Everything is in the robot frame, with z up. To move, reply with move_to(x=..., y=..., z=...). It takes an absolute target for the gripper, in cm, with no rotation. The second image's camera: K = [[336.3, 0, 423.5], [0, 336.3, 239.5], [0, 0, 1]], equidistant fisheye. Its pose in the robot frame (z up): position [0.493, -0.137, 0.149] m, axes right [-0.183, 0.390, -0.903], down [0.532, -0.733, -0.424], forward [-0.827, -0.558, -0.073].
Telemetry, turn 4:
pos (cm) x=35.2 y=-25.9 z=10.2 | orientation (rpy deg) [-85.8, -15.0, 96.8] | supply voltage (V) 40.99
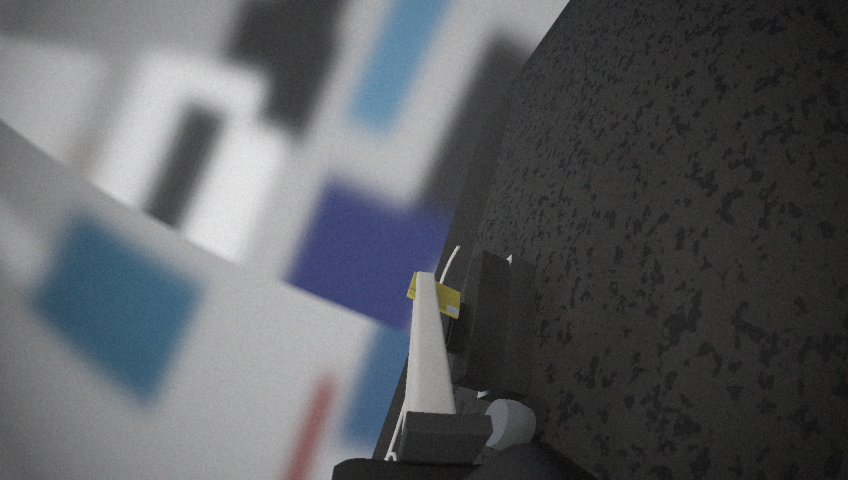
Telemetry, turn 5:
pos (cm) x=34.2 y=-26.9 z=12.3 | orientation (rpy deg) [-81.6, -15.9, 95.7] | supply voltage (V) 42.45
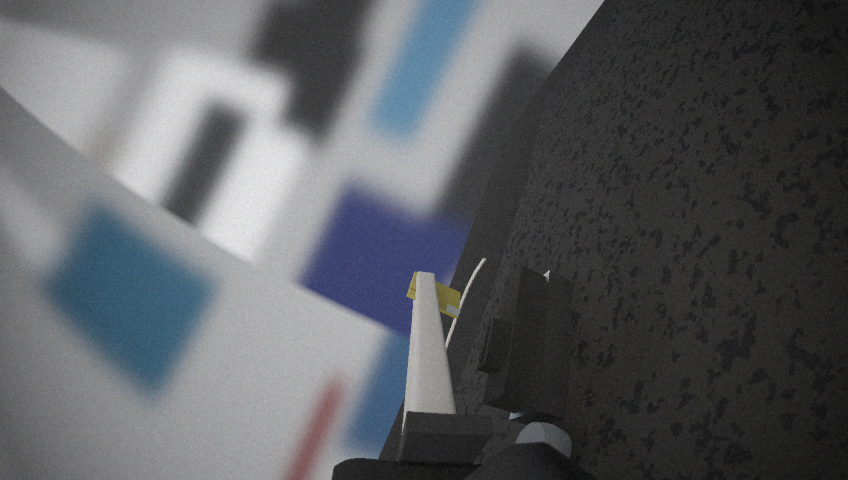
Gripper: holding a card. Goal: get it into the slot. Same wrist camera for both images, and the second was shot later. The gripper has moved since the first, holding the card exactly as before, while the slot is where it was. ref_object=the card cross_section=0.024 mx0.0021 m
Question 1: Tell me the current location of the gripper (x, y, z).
x=34.2 y=-26.9 z=12.3
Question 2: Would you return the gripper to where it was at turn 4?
move_to(x=35.2, y=-25.9, z=10.2)
